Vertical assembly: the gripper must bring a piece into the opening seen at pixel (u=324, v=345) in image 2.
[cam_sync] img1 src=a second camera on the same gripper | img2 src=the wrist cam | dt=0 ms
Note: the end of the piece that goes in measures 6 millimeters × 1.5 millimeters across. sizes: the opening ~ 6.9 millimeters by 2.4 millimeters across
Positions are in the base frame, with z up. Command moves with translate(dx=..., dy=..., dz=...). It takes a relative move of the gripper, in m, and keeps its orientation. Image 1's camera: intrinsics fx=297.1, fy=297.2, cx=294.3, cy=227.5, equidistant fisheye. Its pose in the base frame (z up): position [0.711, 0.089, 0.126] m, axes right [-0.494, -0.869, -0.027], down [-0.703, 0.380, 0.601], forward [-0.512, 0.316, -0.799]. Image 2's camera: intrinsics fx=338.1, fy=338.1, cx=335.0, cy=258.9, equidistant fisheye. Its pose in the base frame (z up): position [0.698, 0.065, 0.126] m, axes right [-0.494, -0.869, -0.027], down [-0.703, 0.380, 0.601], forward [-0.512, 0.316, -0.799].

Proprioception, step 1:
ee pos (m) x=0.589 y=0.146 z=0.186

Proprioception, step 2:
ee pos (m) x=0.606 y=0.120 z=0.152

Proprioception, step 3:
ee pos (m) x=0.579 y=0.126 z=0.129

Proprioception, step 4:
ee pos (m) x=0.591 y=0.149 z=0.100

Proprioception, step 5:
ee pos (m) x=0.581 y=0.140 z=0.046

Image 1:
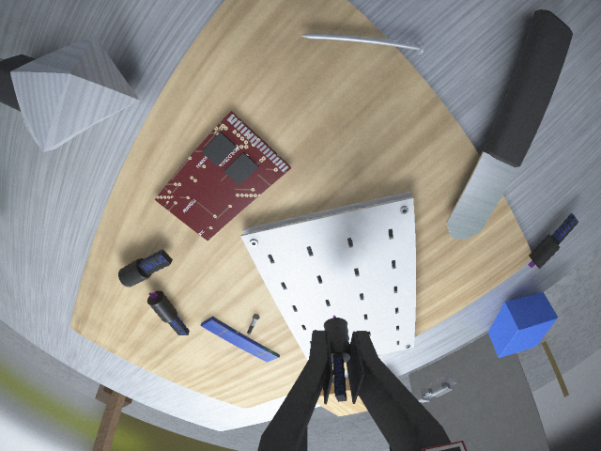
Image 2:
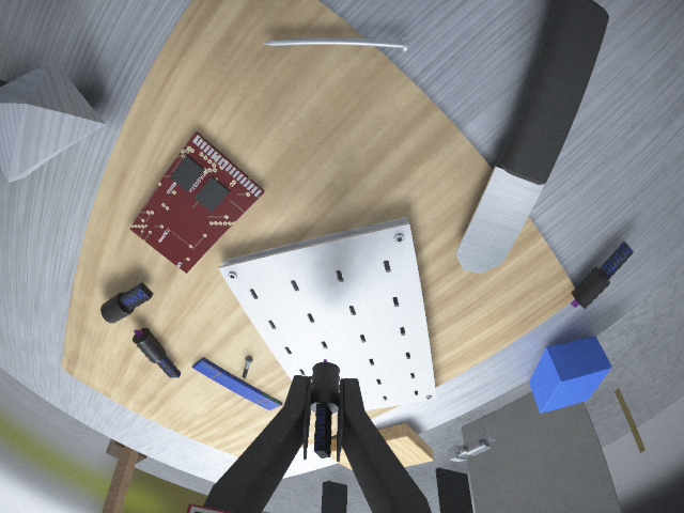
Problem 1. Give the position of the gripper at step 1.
x=0.589 y=0.146 z=0.186

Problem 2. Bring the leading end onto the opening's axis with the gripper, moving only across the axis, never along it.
translate(dx=-0.008, dy=0.007, dz=0.000)
